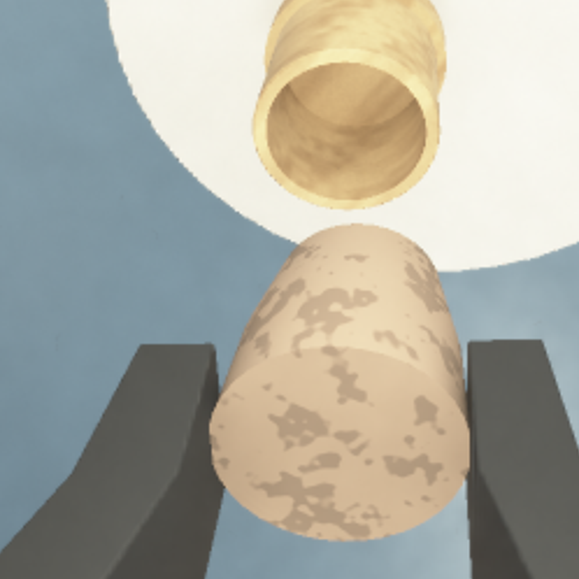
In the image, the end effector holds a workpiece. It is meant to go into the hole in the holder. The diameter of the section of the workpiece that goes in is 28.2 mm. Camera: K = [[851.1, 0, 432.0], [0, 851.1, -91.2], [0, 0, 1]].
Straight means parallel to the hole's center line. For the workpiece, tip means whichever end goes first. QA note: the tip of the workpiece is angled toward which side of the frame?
Right
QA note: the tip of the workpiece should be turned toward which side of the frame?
Left
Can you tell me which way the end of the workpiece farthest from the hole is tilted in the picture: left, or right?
Left
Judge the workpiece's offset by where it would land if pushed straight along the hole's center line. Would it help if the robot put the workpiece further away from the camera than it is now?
No
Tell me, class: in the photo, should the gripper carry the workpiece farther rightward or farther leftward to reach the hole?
It should carry it farther leftward.
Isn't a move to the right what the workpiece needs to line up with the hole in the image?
No
